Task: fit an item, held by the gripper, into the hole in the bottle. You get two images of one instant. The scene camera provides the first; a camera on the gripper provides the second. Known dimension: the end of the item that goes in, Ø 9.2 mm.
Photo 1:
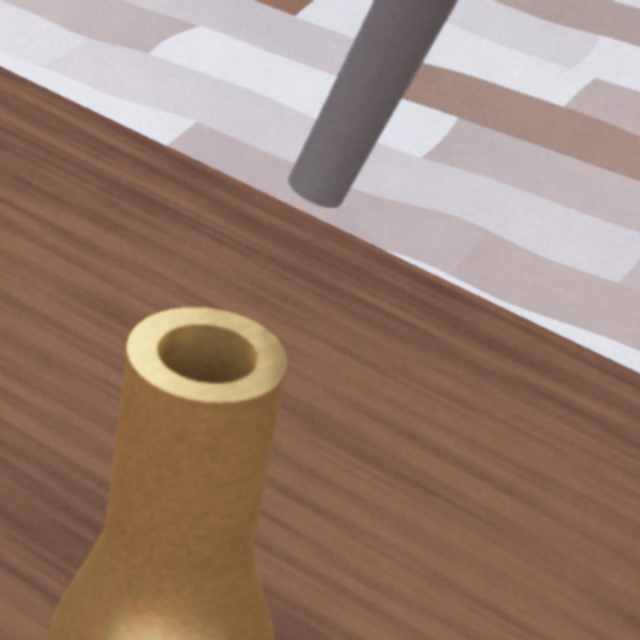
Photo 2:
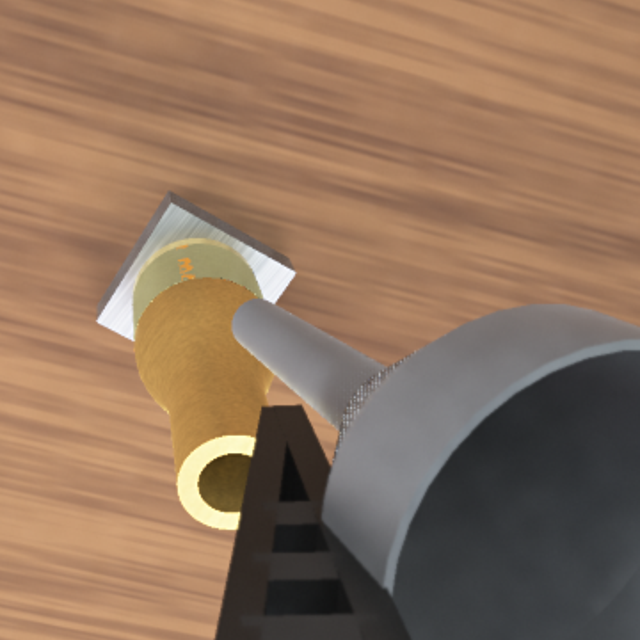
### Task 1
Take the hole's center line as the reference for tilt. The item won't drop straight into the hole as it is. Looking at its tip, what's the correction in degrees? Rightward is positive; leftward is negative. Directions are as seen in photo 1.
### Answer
+16°
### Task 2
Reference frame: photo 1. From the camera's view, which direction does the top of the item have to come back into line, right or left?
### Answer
Left
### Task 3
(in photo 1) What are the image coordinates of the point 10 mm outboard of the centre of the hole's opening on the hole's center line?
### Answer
(218, 280)
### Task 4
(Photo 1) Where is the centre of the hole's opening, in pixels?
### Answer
(207, 353)
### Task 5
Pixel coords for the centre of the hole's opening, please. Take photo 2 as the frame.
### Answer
(233, 483)
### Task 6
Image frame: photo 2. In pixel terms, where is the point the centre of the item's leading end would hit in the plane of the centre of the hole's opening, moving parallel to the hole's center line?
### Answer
(250, 307)
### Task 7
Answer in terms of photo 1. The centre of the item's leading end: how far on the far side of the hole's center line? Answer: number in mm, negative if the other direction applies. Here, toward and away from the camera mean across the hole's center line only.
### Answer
30.0
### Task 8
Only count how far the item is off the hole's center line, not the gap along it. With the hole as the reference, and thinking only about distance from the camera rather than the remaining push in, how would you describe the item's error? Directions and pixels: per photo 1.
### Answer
Further from the camera than the target
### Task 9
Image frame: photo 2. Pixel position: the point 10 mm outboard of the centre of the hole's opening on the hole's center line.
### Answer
(241, 521)
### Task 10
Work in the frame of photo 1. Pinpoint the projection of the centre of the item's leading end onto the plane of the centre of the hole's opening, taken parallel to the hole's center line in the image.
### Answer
(307, 230)
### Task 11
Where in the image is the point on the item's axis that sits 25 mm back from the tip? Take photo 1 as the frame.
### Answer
(407, 13)
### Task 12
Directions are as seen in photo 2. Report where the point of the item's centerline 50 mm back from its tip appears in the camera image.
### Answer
(463, 470)
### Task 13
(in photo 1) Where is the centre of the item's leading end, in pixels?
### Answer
(315, 190)
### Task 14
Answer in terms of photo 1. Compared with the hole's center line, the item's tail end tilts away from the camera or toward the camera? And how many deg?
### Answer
Away, 4 deg
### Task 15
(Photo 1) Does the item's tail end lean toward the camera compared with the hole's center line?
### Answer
No
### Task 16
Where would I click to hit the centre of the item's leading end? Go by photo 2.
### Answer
(255, 323)
